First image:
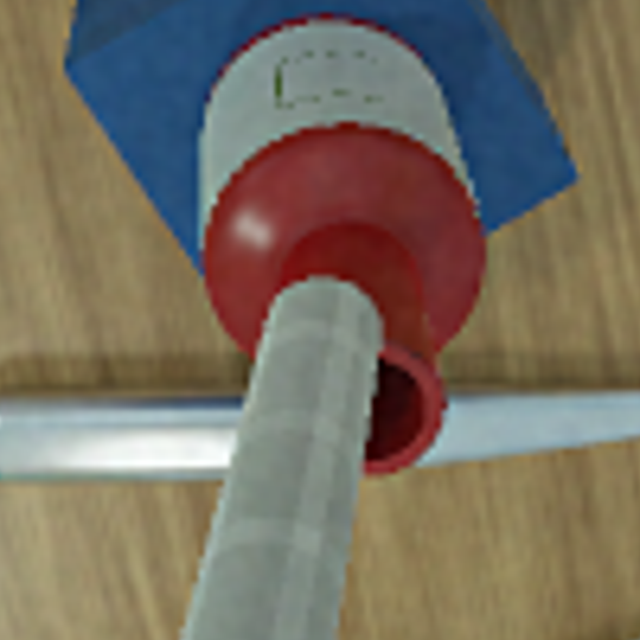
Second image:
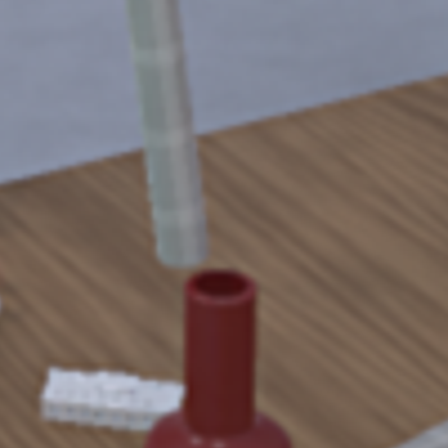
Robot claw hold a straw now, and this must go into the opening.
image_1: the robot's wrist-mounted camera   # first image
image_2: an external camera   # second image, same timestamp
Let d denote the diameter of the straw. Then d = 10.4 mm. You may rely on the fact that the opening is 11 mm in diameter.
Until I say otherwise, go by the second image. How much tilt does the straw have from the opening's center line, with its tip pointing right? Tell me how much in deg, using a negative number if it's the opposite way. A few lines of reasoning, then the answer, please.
Tip at (183, 254)
50 mm back along its center line: (156, 35)
If it were straight, that would be at (186, 28)
The difference has a component of 29.7 px left
At about 5.13 px/mm, that's 29.7 / 5.13 = 5.8 mm
Its back end leans asin(5.8 / 50) = 7° that way, so its tip points right
Final answer: +7
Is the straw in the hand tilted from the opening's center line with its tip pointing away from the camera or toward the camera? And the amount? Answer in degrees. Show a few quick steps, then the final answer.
If it were straight, the straw would be seen about 62° from end-on
It's seen about 59° from end-on
Its back end leans 62 - 59 = 3° toward the camera, so its tip points away from the camera
Final answer: away, 3°
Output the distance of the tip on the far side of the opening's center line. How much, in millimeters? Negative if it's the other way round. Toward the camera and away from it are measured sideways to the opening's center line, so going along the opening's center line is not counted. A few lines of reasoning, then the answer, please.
The second image: tip at (183, 254), opening at (220, 284)
The first image: tip at (323, 329), opening at (367, 411)
Let g be the gap along the axis, d the offset away from the second image's camera, and s the offset to the right in the second image
s ≈ -7.5 mm
In the second image it looks 5.9 mm out along the axis: 0.87 g + 0.49 d = 5.9
In the first image it looks -8.0 mm out along the axis: 0.44 g - 0.78 d + 0.45 s = -8.0
Solving: g = 2.6 mm, d = 7.4 mm
Final answer: +7.4
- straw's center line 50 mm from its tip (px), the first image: (266, 605)
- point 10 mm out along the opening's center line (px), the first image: (374, 458)
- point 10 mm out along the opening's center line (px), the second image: (221, 240)
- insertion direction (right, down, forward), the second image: [0.04, 0.94, 0.35]
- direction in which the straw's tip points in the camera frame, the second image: [0.16, 0.91, 0.38]
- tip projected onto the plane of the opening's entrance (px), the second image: (183, 265)
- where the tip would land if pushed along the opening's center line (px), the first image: (322, 318)
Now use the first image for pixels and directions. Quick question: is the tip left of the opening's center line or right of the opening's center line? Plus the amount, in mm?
left, 2.9 mm
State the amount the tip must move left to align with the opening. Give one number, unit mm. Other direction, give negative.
-2.9
